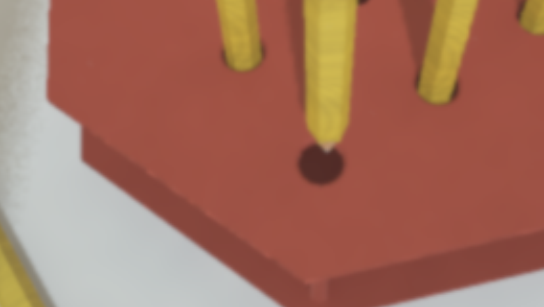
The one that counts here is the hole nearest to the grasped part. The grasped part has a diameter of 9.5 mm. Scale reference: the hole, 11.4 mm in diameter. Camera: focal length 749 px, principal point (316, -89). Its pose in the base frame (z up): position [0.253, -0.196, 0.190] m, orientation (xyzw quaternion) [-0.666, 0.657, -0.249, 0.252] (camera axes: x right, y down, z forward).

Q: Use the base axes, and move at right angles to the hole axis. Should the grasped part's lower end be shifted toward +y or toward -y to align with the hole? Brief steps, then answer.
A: Move to the right ≈ -1.4 mm, along [-0.01, -1.00, 0.00]
Move further from the camera ≈ -1.6 mm, along [1.00, -0.01, 0.00]
y: -1.4 × -1.0 + -1.6 × -0.01 = 1.4 mm
So: +y
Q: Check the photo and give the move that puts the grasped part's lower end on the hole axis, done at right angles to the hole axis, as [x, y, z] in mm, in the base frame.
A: [-1.6, 1.4, 0.0]
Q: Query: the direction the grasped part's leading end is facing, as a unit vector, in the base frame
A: [0.00, 0.00, -1.00]
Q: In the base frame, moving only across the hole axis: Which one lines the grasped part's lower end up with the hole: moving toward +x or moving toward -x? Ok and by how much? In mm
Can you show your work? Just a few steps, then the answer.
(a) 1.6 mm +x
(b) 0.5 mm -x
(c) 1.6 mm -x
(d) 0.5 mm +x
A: Move to the right ≈ -1.4 mm, along [-0.01, -1.00, 0.00]
Move further from the camera ≈ -1.6 mm, along [1.00, -0.01, 0.00]
x: -1.4 × -0.01 + -1.6 × 1.0 = -1.6 mm
So: c
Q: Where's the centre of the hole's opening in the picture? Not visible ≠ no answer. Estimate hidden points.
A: (321, 160)
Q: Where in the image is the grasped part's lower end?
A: (326, 149)
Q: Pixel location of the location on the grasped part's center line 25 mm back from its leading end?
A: (328, 101)
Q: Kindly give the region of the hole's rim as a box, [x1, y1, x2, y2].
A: [298, 138, 344, 183]
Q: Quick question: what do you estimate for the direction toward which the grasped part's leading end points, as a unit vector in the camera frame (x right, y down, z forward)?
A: [0.00, 0.66, 0.75]
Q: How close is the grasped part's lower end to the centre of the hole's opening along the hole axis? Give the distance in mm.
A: 2.6 mm
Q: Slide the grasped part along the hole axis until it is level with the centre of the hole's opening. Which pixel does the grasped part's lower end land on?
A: (326, 154)
